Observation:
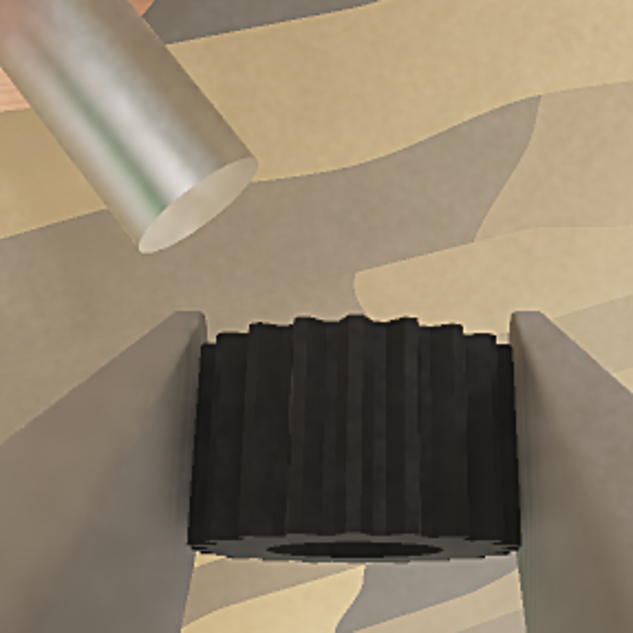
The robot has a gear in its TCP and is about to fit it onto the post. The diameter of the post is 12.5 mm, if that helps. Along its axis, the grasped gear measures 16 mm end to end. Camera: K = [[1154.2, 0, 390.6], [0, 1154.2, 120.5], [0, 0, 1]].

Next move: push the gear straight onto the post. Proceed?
Not yet. Swing the gear's tail end 38 degrees to the right and 13 degrees away from the viewer, pivoting on its leading end. Shift the gear 2.6 mm to the left and 7.5 mm toward the viewer. Then slide it straight on.

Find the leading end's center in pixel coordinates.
(357, 357)

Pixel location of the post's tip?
(200, 205)

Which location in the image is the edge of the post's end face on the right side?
(257, 160)

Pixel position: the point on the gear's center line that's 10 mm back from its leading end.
(356, 473)

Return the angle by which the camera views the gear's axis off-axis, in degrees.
76 degrees

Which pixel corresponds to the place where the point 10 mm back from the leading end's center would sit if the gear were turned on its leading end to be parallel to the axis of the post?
(429, 447)

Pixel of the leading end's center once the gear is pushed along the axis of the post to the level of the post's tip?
(236, 204)
